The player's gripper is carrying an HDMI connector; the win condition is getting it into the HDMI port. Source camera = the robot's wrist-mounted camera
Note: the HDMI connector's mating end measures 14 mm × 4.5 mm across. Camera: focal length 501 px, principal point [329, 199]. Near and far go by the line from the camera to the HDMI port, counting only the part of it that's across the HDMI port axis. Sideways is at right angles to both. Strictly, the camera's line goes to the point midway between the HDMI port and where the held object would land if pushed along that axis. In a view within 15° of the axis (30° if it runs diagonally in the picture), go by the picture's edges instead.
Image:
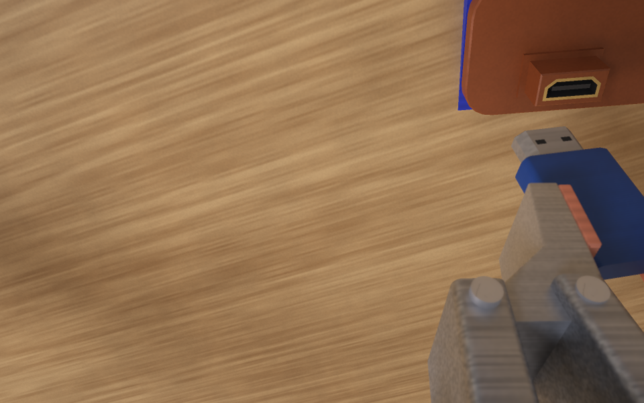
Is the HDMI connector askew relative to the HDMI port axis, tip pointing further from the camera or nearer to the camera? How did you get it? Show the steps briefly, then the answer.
Tip at [541, 135]
30 mm back along its center line: [611, 238]
If it were straight, that would be at [598, 218]
The difference has a component of 29.2 px further from the camera
At about 3.71 px/mm, that's 29.2 / 3.71 = 7.9 mm
Its back end leans asin(7.9 / 30) = 15° that way, so its tip points nearer to the camera
So: Nearer

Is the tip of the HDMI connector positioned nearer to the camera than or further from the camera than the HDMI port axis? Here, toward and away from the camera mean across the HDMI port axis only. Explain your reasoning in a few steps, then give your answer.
Tip at [541, 135], HDMI port at [572, 88]
Gap along the axis ≈ 36.3 mm
Pushed straight in, it lands at [497, 70]
Its miss has a component of 59.1 px nearer to the camera
Scale that way ≈ 2.87 px/mm
Offset = 59.1 / 2.87 = 20.6 mm
So: Nearer
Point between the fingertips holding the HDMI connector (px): [602, 224]
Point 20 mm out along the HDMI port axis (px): [602, 121]
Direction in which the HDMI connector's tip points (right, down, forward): [-0.18, -0.75, 0.63]
